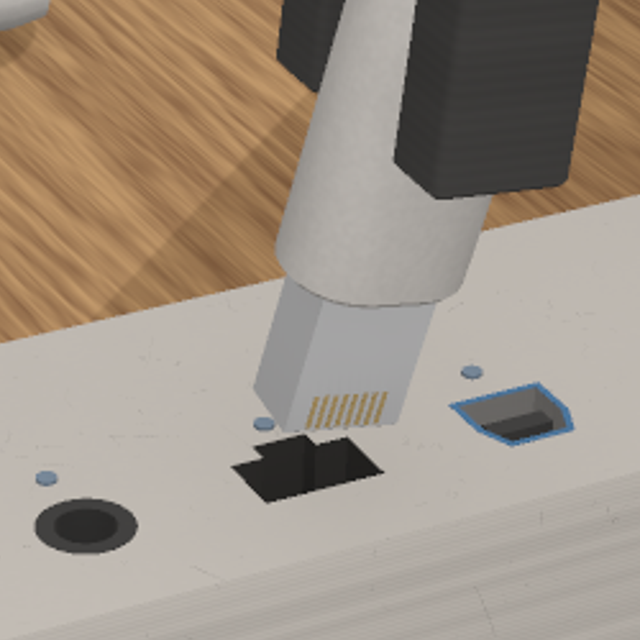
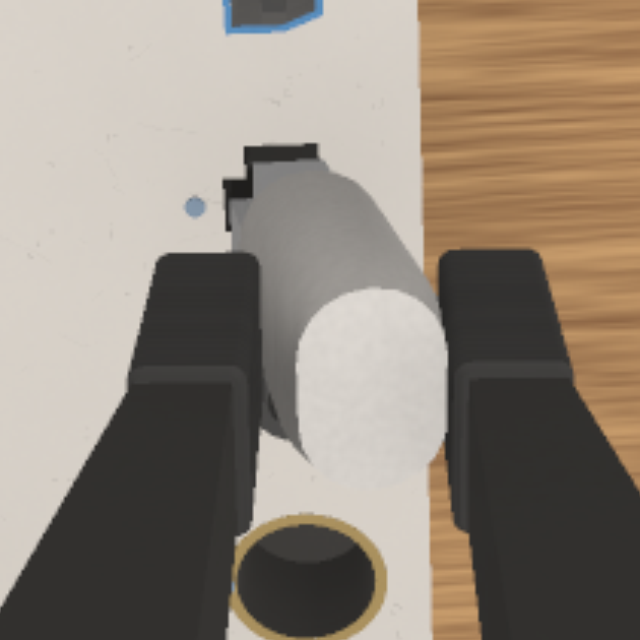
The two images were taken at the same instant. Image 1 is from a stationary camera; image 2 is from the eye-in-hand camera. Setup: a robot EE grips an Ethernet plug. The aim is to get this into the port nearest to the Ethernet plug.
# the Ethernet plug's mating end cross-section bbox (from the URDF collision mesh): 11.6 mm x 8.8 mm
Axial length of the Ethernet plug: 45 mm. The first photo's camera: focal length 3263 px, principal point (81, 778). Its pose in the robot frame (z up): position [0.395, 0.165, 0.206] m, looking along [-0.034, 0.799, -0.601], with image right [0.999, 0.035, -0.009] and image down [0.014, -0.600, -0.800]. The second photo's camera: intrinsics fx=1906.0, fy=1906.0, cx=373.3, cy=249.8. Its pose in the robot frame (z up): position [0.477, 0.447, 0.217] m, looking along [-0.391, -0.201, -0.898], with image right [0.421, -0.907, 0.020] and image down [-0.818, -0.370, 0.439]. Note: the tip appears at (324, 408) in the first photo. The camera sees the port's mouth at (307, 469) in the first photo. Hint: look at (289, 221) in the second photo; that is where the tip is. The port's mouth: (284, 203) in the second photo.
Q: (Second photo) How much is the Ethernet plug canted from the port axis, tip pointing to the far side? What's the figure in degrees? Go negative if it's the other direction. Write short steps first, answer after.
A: Tip at (289, 221)
30 mm back along its center line: (339, 321)
If it were straight, that would be at (282, 383)
The difference has a component of 59.7 px to the near side
At about 11.18 px/mm, that's 59.7 / 11.18 = 5.3 mm
Its tail end leans asin(5.3 / 30) = 10° that way, so its tip points to the far side
So: 10
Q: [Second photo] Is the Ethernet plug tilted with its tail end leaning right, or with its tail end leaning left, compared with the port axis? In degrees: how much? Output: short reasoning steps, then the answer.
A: Tip at (289, 221)
30 mm back along its center line: (339, 321)
If it were straight, that would be at (282, 383)
The difference has a component of 53.5 px right
At about 12.78 px/mm, that's 53.5 / 12.78 = 4.2 mm
Its tail end leans asin(4.2 / 30) = 8° that way, so its tip points left
So: 8 degrees right
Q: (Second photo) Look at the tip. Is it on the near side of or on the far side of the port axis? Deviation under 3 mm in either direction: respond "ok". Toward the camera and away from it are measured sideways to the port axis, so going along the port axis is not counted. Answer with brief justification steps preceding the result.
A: The second photo: tip at (289, 221), port at (284, 203)
The first photo: tip at (324, 408), port at (307, 469)
Let g be the gap along the axis, d the offset away from the second photo's camera, and s the offset to the right in the second photo
s ≈ 0.6 mm
In the second photo it looks 1.7 mm out along the axis: 0.42 g + 0.91 d = 1.7
In the first photo it looks 5.5 mm out along the axis: 0.85 g - 0.21 d - 0.48 s = 5.5
Solving: g = 6.5 mm, d = -1.1 mm
So: ok
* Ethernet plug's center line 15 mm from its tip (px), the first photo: (367, 268)
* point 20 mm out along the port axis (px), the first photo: (314, 273)
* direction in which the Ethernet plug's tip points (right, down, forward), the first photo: [-0.21, 0.74, 0.64]
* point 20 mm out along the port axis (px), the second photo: (279, 299)
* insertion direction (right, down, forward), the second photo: [-0.02, -0.44, 0.90]
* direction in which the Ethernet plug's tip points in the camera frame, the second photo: [-0.17, -0.28, 0.95]
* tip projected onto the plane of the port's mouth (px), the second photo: (291, 192)
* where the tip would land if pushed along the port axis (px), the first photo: (321, 470)
